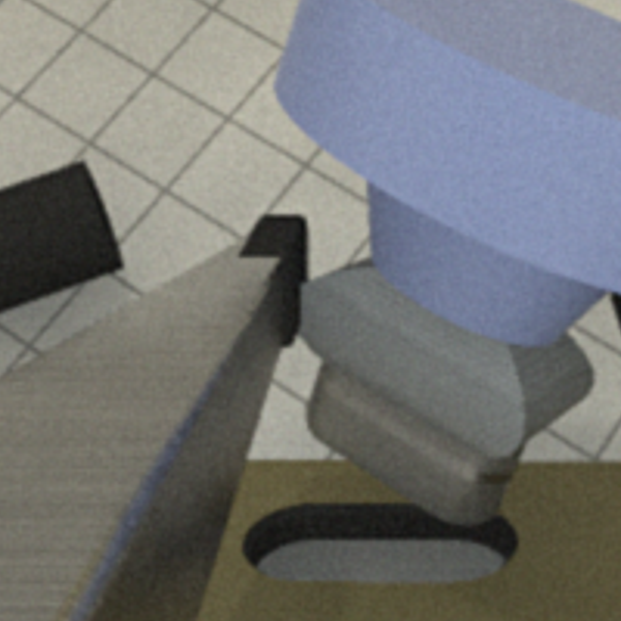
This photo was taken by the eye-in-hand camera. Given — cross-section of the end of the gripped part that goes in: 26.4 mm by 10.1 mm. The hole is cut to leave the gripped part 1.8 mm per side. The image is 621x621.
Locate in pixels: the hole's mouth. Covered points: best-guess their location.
[380, 540]

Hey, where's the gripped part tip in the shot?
[397, 465]

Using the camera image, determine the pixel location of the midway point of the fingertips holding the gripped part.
[459, 258]

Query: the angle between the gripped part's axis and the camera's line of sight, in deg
59

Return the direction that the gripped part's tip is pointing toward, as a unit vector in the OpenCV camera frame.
[-0.33, 0.88, 0.34]

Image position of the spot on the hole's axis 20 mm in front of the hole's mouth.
[374, 387]

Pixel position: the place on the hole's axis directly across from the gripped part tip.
[378, 489]

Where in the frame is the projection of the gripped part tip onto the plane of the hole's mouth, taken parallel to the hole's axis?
[399, 514]

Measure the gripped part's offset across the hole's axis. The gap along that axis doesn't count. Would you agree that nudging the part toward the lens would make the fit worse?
No

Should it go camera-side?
Yes.

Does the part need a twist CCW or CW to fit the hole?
It needs a 28° twist CCW.

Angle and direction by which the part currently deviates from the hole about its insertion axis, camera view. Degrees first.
28° clockwise

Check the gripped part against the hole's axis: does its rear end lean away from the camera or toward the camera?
toward

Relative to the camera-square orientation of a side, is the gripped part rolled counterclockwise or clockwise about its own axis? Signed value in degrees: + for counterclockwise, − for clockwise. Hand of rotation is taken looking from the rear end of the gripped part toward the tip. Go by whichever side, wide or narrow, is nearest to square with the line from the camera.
-21

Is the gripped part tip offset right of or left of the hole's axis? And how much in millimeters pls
2.3 mm right

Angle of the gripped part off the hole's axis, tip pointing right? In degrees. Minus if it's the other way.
-20

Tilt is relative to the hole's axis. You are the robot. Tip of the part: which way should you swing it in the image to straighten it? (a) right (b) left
a

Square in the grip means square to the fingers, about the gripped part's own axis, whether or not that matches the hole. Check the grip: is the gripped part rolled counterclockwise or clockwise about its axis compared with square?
clockwise
